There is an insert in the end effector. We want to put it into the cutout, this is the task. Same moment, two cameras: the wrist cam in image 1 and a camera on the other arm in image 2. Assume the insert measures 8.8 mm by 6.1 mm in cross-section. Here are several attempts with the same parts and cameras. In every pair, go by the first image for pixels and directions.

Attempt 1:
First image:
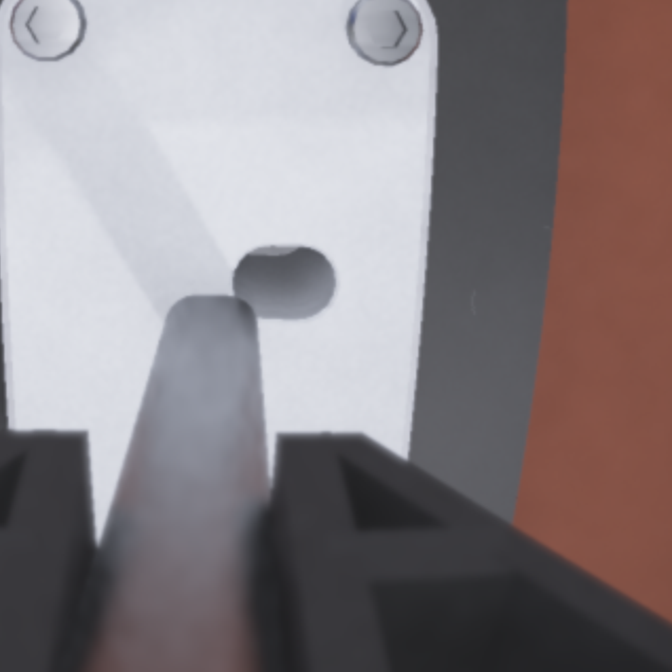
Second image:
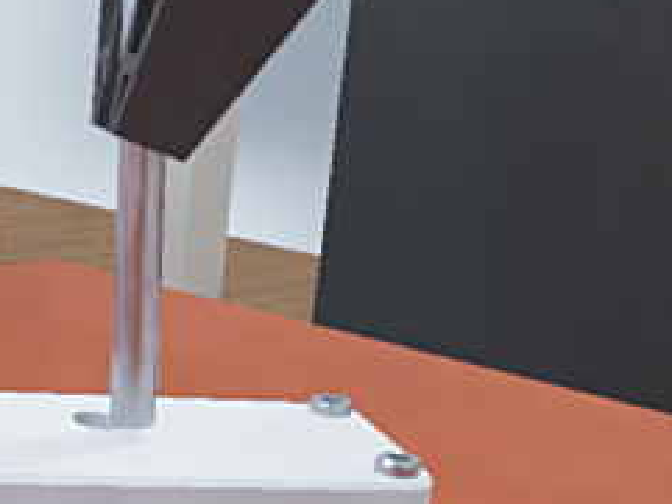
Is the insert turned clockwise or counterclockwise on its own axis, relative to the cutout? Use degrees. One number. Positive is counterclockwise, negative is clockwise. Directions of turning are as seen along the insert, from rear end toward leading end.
0
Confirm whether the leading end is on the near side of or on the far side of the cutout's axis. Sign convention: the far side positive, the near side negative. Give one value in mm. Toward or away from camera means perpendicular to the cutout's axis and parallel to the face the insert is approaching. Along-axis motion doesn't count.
+2.4
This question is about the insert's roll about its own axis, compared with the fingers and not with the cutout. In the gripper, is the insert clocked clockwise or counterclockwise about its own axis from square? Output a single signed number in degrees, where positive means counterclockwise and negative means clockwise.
0
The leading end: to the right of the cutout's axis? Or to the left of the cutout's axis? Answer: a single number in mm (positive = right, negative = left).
-7.4
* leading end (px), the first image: [211, 326]

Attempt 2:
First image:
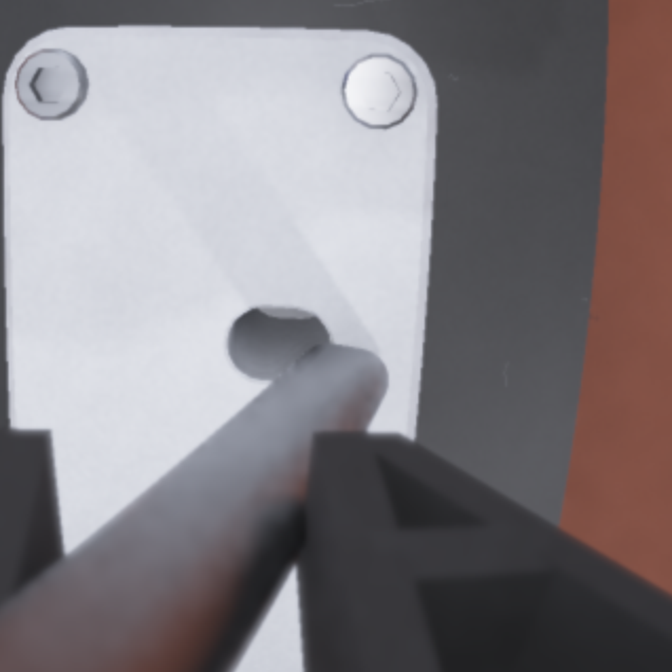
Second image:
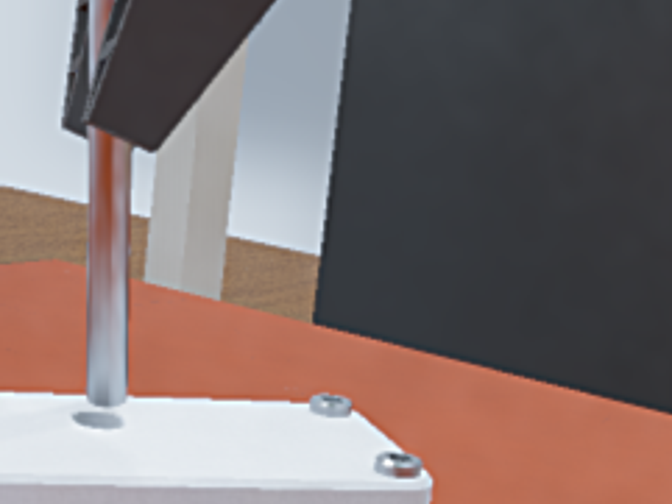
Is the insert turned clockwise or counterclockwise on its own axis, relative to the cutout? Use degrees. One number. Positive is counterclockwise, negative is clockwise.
-5
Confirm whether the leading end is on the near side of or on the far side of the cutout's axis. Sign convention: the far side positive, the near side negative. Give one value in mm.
+1.9
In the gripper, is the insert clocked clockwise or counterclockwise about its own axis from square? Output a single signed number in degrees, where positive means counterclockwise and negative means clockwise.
-7
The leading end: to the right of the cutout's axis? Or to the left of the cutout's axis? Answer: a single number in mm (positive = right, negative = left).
+6.4
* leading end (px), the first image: [342, 377]
